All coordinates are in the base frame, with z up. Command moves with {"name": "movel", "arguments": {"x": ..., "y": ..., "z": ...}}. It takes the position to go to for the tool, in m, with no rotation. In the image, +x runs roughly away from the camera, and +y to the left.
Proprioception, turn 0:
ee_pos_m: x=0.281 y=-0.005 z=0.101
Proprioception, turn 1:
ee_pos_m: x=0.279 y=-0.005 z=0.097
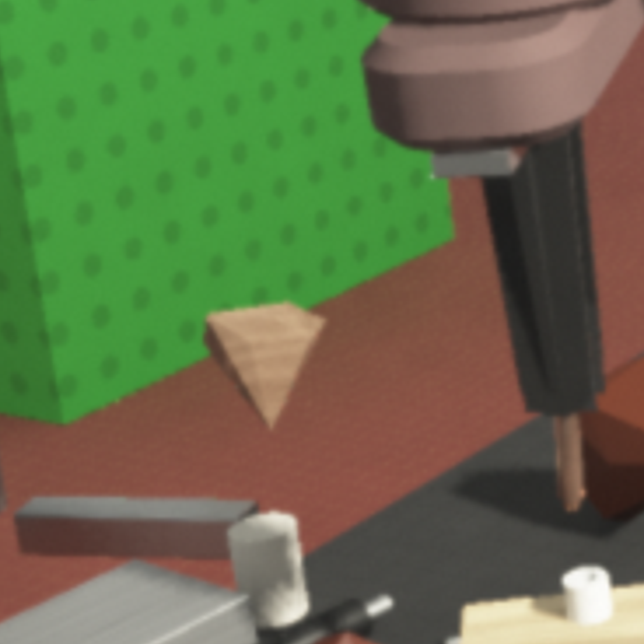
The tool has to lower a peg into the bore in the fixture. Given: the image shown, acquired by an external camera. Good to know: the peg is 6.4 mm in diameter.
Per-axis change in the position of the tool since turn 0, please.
x=-0.002 y=0.000 z=-0.004
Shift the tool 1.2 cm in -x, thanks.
{"name": "movel", "arguments": {"x": 0.267, "y": -0.005, "z": 0.097}}
